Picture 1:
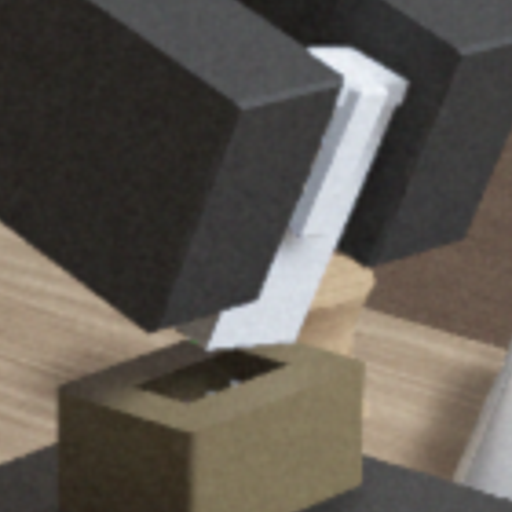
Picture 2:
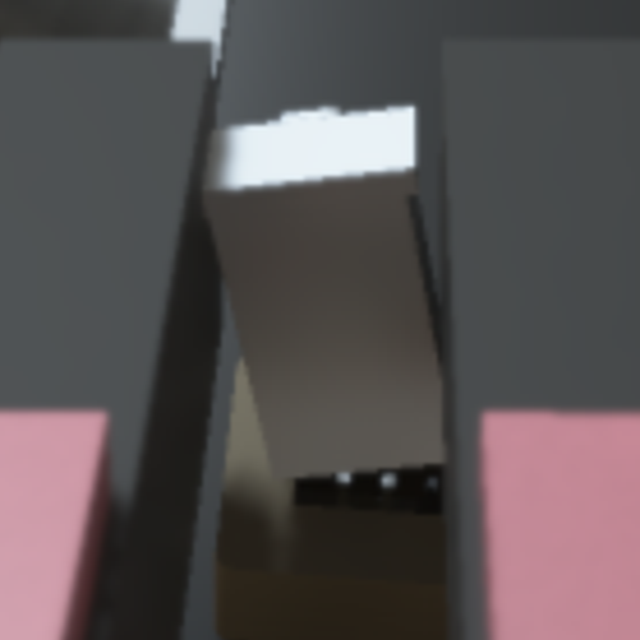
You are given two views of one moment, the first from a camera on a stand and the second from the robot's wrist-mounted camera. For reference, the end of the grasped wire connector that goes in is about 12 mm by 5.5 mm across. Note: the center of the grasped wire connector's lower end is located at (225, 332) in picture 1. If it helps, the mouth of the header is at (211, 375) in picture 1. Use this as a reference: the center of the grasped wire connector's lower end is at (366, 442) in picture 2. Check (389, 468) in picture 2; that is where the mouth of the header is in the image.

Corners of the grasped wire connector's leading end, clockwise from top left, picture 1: (157, 319), (244, 313), (292, 344), (205, 352)
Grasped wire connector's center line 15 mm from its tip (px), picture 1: (295, 166)
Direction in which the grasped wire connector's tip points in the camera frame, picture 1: [-0.31, 0.83, 0.47]
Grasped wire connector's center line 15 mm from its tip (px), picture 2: (328, 263)
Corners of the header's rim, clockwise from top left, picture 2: (299, 419), (484, 433), (482, 518), (292, 504)
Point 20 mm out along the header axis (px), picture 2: (410, 300)
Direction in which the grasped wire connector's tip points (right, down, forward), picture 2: [0.15, 0.88, 0.44]
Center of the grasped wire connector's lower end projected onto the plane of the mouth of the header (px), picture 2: (363, 467)
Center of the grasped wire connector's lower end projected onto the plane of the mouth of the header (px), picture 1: (224, 370)

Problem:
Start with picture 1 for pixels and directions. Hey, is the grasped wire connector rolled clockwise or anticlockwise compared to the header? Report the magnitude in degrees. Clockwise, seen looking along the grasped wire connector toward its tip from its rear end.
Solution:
2° anticlockwise

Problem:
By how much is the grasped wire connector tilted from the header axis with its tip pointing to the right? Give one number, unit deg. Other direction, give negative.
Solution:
-21

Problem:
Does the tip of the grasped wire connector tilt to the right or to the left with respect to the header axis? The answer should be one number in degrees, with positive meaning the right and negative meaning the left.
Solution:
-21

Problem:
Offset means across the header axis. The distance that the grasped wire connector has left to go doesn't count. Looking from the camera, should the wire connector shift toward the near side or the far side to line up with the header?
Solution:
Near side

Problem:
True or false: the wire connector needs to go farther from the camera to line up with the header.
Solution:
False

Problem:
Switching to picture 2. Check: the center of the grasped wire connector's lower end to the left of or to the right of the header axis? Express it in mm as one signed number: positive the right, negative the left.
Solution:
-1.7

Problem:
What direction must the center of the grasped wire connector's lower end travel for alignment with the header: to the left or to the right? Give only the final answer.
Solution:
Right
